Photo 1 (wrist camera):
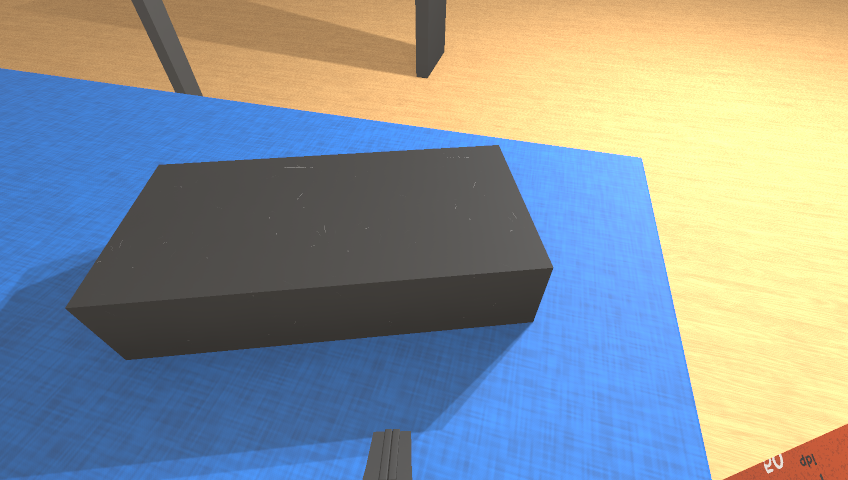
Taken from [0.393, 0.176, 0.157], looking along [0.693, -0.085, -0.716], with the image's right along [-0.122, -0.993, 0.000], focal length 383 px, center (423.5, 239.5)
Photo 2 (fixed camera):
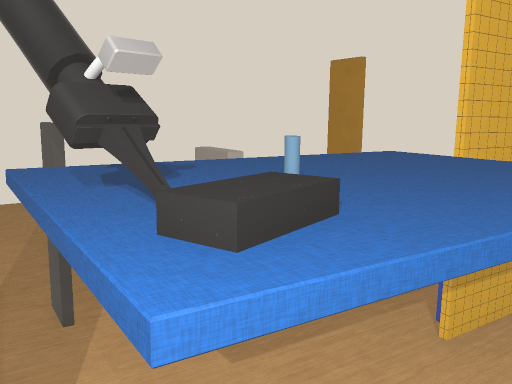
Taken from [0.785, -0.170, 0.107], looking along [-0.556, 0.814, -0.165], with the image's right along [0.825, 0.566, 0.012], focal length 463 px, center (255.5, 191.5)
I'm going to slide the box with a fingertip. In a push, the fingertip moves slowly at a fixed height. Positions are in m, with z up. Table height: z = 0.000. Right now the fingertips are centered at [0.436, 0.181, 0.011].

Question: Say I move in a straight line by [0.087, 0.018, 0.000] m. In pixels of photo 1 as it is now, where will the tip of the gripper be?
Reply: [345, 263]

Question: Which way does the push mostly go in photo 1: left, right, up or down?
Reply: up

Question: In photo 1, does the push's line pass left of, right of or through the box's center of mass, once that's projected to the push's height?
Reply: Through it

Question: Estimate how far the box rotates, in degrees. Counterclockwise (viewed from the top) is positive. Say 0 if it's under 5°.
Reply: 0

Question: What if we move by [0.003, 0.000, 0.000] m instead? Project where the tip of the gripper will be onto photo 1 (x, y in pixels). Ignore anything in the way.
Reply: [392, 436]

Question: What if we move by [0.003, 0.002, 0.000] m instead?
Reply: [387, 438]
